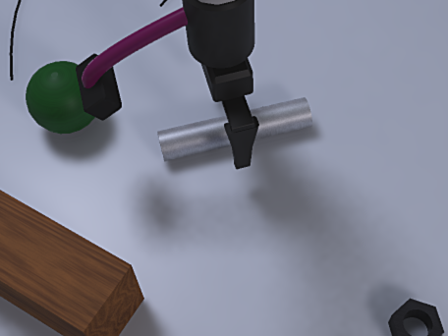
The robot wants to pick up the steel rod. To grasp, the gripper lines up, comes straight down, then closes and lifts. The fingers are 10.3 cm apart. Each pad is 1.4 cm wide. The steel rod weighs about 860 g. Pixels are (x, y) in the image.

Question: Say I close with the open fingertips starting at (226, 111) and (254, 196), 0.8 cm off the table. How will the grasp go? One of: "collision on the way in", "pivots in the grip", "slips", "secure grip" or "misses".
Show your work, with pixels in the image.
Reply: Way in: clear.
The fingers overlap it by 2.3 cm from their tips.
Width at the pads: 3.0 cm
Once gripped, the pads press on it head-on.
Weight: about 860 g
Center of mass: (235, 129), 0.2 cm horizontally from the middle of where it's gripped
The pads can hold that.
Answer: secure grip
